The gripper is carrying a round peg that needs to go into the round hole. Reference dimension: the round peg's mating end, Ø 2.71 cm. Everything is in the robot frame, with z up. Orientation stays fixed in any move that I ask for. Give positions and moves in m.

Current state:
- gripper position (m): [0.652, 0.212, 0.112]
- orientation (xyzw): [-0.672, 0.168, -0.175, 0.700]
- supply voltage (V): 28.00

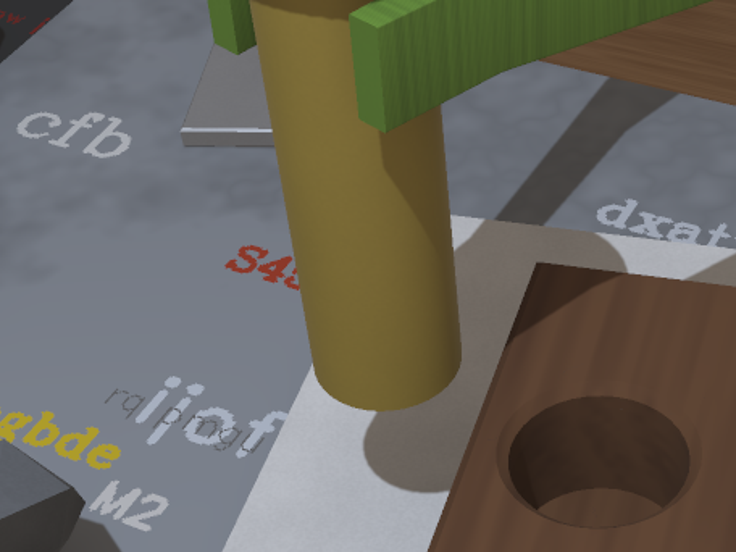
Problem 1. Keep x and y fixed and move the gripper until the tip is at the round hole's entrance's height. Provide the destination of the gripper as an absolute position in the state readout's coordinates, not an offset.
[0.652, 0.212, 0.112]
